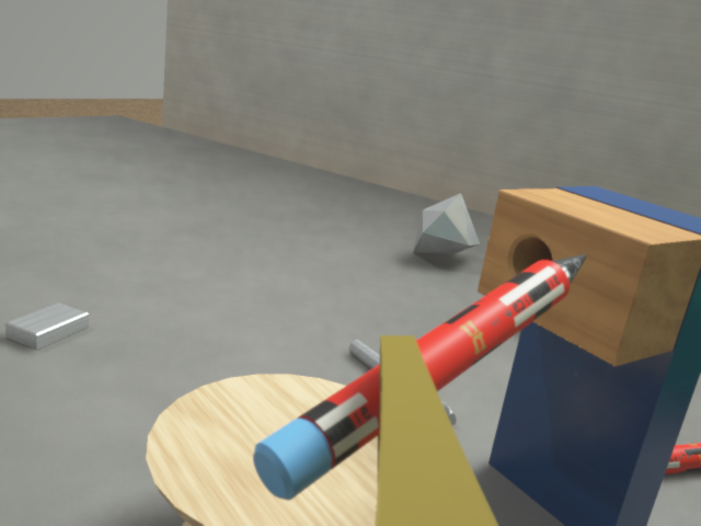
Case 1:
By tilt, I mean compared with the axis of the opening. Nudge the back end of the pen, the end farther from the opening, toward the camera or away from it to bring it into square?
Away from it
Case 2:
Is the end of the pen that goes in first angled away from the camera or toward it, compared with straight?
away
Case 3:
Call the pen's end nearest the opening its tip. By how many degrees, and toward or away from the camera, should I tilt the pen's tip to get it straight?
3 degrees, toward the camera.
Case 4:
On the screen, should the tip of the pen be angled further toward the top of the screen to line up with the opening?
No
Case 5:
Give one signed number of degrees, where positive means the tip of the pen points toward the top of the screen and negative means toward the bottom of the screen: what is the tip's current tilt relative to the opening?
17
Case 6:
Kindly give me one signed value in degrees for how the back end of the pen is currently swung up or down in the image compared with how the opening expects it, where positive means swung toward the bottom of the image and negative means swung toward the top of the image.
+17°
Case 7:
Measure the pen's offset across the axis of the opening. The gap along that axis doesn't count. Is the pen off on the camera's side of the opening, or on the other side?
the camera's side
